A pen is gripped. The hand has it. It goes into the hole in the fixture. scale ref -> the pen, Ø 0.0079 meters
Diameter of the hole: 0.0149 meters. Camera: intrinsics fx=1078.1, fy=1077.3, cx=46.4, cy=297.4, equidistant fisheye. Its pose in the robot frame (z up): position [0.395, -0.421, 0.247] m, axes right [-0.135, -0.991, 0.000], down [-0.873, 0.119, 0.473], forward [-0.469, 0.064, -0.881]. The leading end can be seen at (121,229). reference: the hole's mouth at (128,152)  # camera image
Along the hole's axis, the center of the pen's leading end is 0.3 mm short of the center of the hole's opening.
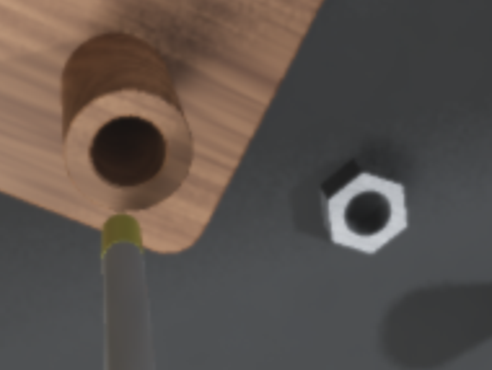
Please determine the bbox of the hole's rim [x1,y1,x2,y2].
[90, 116, 166, 187]
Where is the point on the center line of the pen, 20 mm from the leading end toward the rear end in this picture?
(124,273)
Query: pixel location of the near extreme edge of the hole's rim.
(122,117)
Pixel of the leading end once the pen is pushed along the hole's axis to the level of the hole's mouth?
(121,228)
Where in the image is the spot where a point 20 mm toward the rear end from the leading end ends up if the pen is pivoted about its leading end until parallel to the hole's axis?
(127,274)
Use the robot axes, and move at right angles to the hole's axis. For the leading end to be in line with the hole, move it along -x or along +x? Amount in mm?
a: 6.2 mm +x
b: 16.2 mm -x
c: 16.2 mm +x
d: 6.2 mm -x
c
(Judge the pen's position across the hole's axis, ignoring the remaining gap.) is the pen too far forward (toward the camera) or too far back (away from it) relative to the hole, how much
too far back, 16.0 mm
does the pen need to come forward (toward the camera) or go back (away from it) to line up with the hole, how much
forward, 16.0 mm
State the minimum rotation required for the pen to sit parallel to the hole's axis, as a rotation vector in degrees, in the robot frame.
[2, 0, 0]
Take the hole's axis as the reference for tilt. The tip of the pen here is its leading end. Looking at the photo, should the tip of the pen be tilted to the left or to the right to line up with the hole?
To the left.
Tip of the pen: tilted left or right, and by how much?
Right by 2°
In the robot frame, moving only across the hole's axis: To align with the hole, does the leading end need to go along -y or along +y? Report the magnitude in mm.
3.3 mm -y
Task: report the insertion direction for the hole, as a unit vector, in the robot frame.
[0.00, 0.00, -1.00]
